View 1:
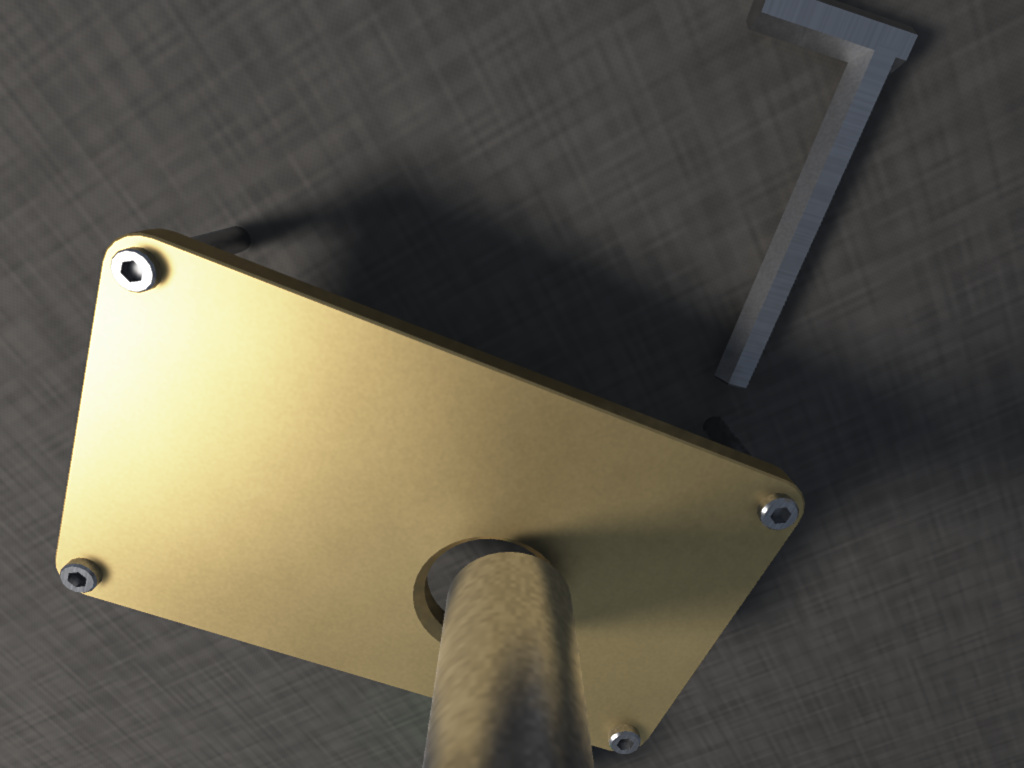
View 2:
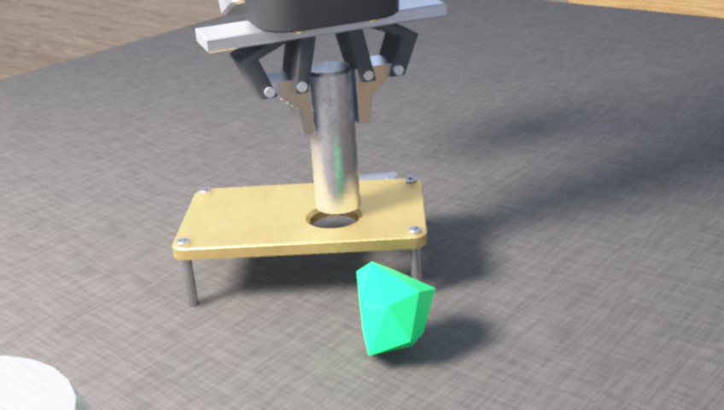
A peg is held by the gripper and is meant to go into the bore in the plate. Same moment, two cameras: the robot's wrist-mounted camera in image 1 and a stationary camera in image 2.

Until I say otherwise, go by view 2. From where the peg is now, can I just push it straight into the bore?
No. Shift the peg 2.8 mm left and 3.9 mm toward the camera. Then push it straight in.
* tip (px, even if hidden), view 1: (509, 597)
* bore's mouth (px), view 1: (488, 599)
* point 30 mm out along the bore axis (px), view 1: (480, 753)
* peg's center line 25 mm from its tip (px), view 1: (508, 723)
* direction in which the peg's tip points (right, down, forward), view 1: [0.00, -0.36, 0.93]
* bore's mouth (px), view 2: (333, 216)
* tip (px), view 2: (338, 207)
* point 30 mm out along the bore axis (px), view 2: (329, 159)
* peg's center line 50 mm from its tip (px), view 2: (330, 110)
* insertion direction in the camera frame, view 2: [0.06, 0.91, 0.42]
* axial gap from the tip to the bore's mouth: 2.8 mm
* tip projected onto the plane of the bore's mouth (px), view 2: (339, 212)
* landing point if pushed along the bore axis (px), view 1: (509, 587)
